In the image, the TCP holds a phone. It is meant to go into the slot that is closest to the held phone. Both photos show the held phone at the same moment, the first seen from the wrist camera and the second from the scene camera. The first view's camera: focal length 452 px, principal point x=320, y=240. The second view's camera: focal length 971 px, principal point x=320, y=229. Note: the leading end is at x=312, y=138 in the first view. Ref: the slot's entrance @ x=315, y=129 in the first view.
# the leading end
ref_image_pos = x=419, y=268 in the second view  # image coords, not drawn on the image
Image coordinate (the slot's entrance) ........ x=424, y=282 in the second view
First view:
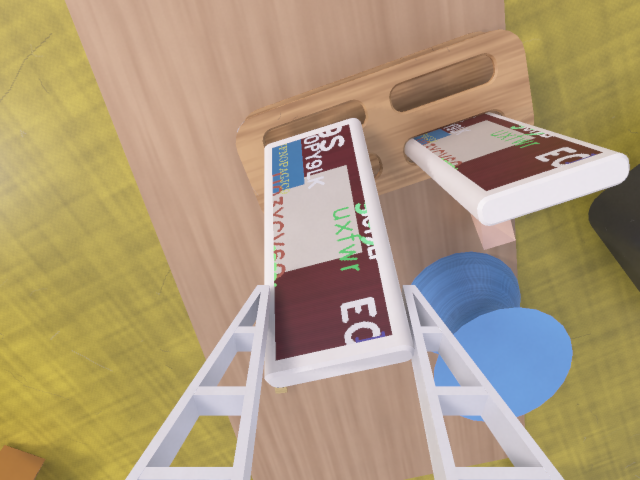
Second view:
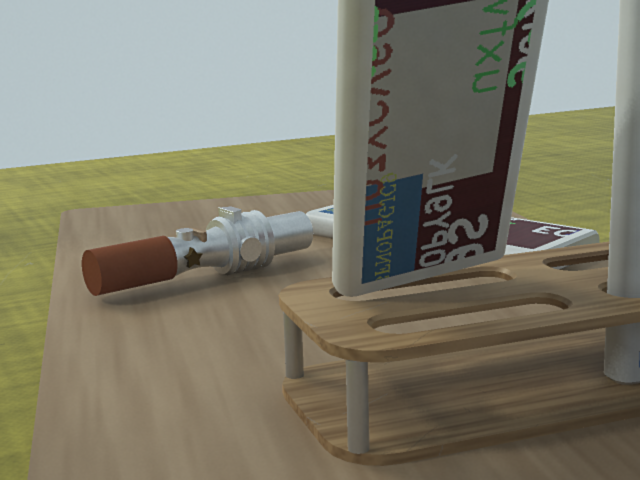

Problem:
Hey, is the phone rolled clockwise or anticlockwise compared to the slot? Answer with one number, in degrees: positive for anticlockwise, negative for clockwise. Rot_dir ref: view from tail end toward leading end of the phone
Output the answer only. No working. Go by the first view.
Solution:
1

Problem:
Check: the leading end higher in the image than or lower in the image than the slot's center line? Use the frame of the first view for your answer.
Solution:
Lower

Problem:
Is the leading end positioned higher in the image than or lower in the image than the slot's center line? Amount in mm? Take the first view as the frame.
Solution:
Lower, 3 mm

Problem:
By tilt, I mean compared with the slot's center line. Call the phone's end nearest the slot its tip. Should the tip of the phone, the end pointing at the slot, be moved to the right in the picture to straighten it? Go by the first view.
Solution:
Yes

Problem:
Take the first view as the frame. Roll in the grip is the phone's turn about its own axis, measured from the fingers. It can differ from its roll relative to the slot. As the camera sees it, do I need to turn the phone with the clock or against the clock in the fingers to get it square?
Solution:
with

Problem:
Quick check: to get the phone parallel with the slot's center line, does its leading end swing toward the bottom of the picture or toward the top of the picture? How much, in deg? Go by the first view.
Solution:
Down, 27 degrees

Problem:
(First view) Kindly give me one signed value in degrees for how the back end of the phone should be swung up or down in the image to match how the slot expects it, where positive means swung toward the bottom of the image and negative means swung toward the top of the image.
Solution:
-27°
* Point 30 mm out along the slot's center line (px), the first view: x=318, y=140
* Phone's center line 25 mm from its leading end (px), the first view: x=316, y=172
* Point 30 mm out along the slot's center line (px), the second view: x=424, y=173
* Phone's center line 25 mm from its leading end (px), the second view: x=427, y=194
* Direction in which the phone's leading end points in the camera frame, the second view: [-0.01, 0.76, 0.65]
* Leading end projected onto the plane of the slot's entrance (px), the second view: x=419, y=286
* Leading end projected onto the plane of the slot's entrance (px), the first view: x=312, y=136
